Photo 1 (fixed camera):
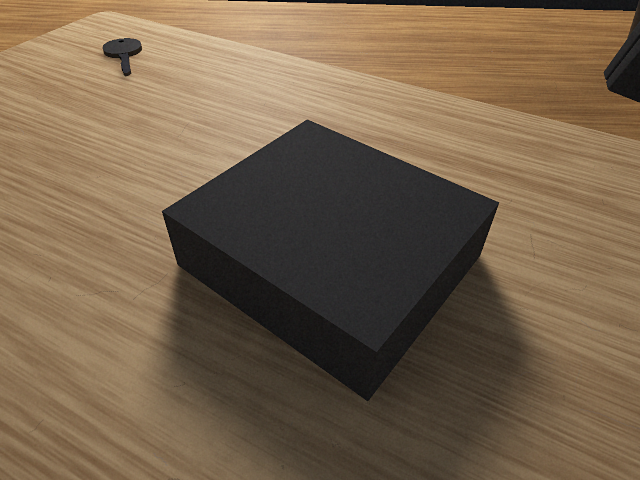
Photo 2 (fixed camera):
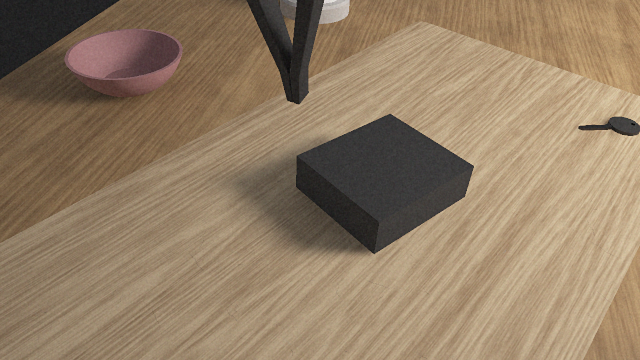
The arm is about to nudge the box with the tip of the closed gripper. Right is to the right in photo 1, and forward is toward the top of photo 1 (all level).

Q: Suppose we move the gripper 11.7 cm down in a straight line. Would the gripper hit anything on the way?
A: Yes.
